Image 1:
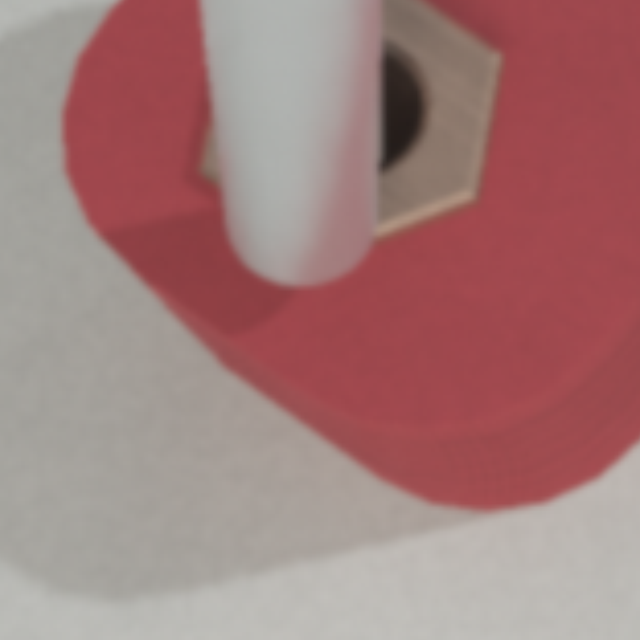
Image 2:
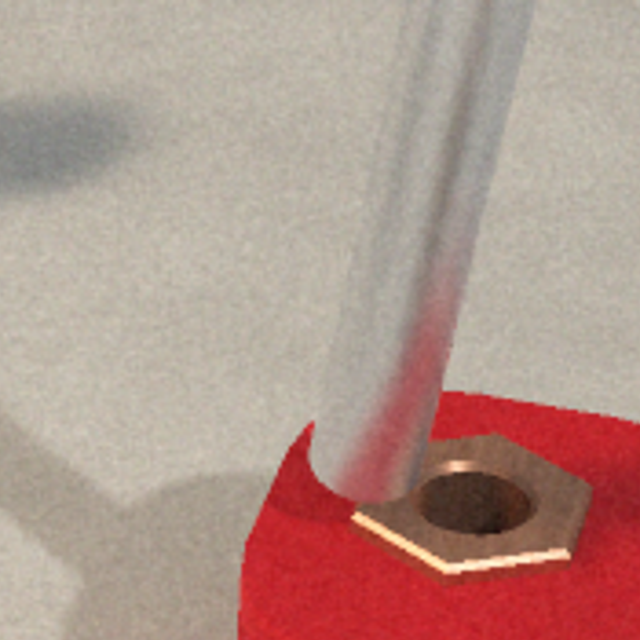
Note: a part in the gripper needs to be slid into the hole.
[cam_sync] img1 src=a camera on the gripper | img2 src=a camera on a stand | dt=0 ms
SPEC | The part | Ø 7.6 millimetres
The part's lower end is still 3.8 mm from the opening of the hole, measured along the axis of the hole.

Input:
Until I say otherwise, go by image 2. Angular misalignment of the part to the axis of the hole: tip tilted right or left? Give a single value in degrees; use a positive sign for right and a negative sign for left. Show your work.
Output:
Tip at [365, 461]
30 mm back along its center line: [445, 107]
If it were straight, that would be at [396, 49]
The difference has a component of 54.9 px right
At about 16.48 px/mm, that's 54.9 / 16.48 = 3.3 mm
Its back end leans asin(3.3 / 30) = 6° that way, so its tip points left
Answer: -6
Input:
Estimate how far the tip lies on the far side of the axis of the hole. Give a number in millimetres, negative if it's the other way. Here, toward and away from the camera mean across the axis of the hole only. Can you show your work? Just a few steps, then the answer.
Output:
Image 2: tip at [365, 461], hole at [473, 497]
Image 1: tip at [302, 217], hole at [349, 108]
Let g be the gap along the axis, d the offset away from image 2's camera, and s the offset to the right in image 2
s ≈ -7.4 mm
In image 2 it looks 1.7 mm out along the axis: 0.83 g + 0.56 d + 0.01 s = 1.7
In image 1 it looks -5.1 mm across the axis (right is positive): -0.51 d + 0.86 s = -5.1
Solving: g = 3.8 mm, d = -2.5 mm
Answer: -2.5
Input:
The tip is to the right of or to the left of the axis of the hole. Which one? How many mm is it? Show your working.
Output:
Tip at [365, 461], hole at [473, 497]
Gap along the axis ≈ 3.8 mm
Pushed straight in, it lands at [361, 509]
Its miss has a component of 110.4 px left
Scale that way ≈ 14.83 px/mm
Offset = 110.4 / 14.83 = 7.4 mm
Answer: Left, 7.4 mm
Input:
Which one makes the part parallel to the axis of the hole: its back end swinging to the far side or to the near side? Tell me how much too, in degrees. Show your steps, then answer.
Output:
If it were straight, the part would be seen about 57° from end-on
It's seen about 46° from end-on
Its back end leans 57 - 46 = 11° to the near side, so its tip points to the far side
Answer: Far side, 11°
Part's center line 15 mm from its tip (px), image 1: [297, 114]
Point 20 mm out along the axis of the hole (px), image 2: [499, 237]
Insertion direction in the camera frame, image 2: [-0.03, 0.75, 0.66]
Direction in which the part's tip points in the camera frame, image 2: [-0.13, 0.60, 0.79]
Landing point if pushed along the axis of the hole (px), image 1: [319, 241]
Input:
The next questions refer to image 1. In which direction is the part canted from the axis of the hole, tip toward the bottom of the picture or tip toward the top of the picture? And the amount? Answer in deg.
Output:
Down, 1°
